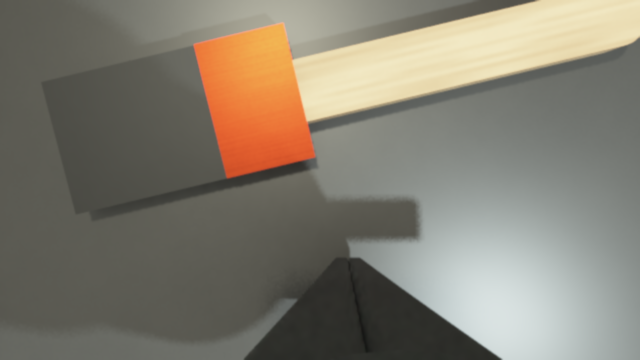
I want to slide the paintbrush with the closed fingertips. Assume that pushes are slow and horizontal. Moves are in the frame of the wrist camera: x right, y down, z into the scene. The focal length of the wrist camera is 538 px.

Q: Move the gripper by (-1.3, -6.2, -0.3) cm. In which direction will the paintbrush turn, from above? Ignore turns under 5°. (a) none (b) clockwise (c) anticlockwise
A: a
